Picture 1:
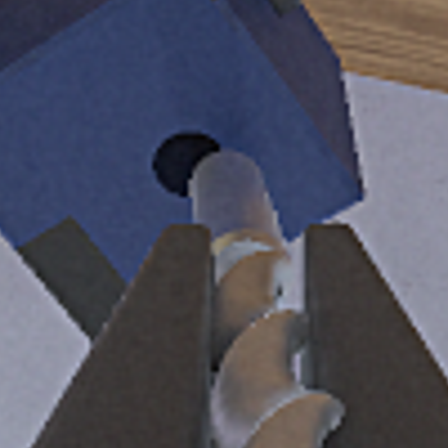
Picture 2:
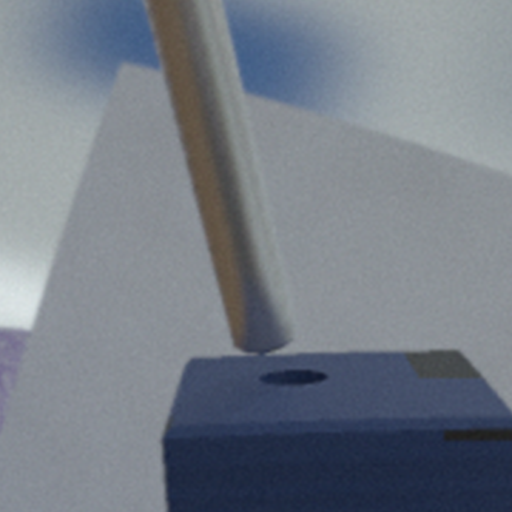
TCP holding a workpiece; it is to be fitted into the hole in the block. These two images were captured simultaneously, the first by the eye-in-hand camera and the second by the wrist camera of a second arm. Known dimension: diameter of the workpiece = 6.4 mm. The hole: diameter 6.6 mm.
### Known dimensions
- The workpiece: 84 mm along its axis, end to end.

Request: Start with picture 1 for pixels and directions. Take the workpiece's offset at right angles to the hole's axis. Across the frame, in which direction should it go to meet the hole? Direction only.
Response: left

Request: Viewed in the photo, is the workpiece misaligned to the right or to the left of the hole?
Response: Right

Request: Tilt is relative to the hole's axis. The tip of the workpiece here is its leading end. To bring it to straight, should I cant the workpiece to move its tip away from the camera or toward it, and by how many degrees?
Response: Tip toward the camera, 18°

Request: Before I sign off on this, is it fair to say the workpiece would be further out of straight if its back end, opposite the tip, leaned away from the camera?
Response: No
